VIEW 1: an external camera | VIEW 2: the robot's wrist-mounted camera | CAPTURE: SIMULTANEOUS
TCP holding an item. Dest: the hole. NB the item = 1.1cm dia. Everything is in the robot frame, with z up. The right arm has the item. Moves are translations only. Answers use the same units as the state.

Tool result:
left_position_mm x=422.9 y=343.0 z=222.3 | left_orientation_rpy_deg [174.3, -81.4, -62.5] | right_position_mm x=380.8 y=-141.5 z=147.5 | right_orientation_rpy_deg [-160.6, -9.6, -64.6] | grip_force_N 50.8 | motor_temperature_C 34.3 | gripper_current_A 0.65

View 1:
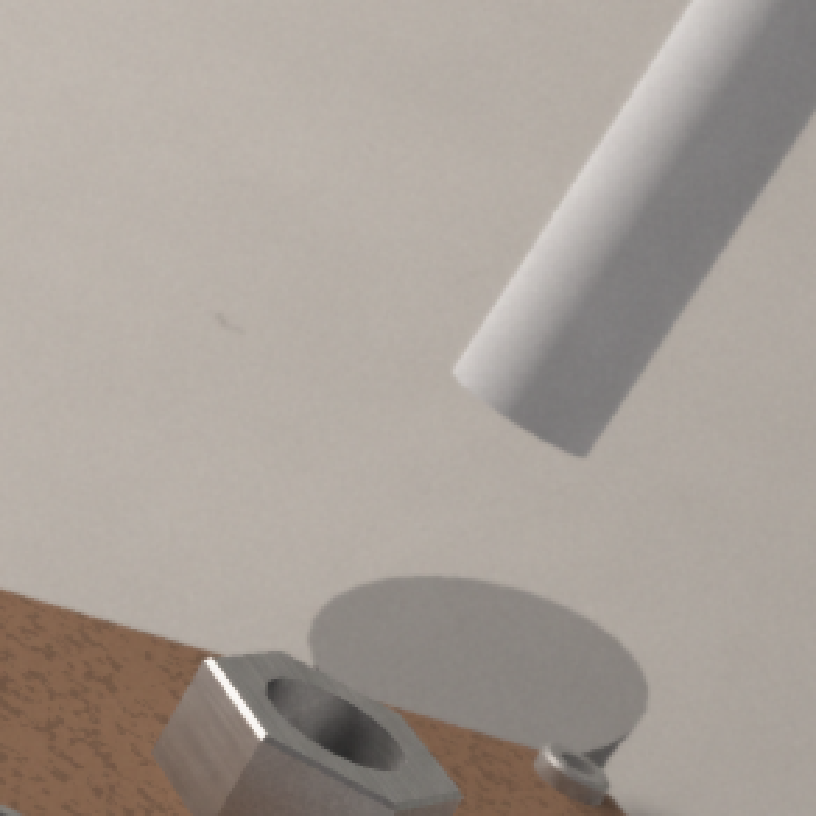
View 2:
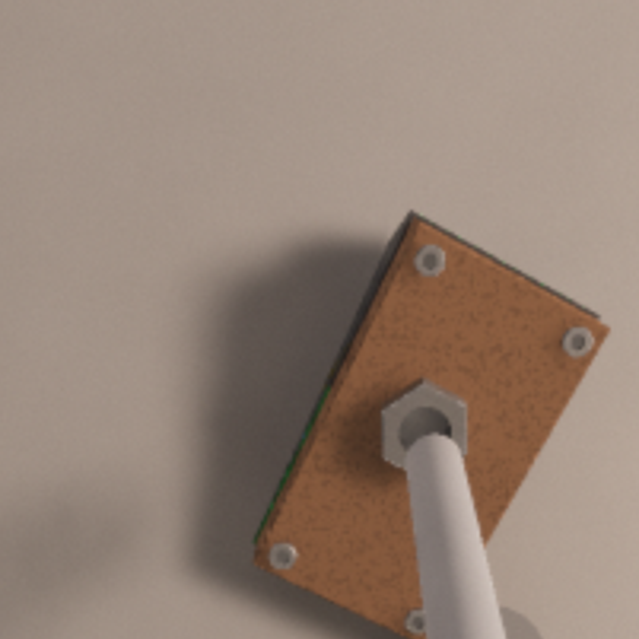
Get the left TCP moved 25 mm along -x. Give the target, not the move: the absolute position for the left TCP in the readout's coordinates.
x=397.9 y=343.0 z=222.3
